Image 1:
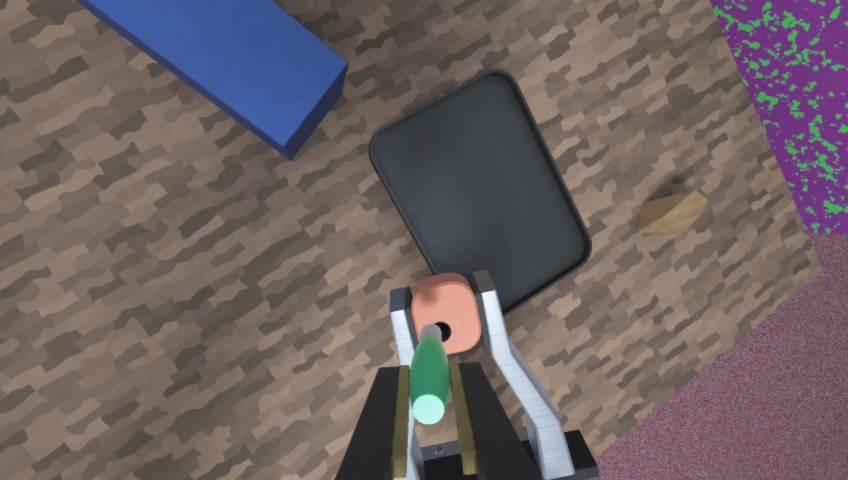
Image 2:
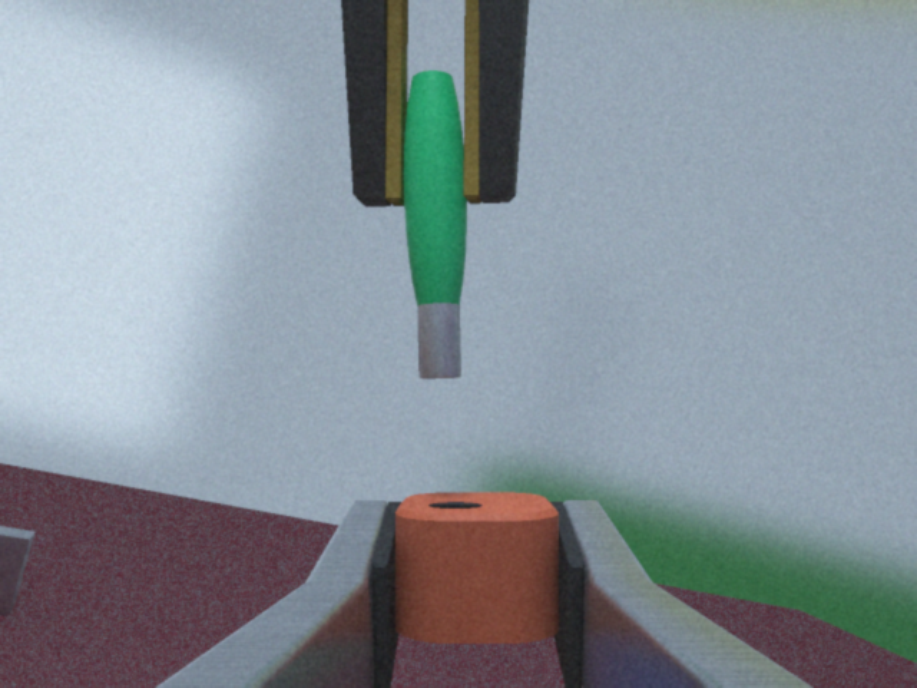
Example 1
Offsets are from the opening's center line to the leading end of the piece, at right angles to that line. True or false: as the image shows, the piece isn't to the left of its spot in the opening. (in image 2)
False
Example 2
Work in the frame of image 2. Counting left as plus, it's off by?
2 mm
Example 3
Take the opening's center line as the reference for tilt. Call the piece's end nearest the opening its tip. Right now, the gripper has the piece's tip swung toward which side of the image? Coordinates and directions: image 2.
Right
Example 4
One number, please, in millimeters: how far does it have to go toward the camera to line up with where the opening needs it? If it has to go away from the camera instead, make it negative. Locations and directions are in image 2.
+6 mm
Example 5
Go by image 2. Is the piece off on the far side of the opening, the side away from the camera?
Yes
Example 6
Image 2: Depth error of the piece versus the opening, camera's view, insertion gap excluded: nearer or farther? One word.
farther
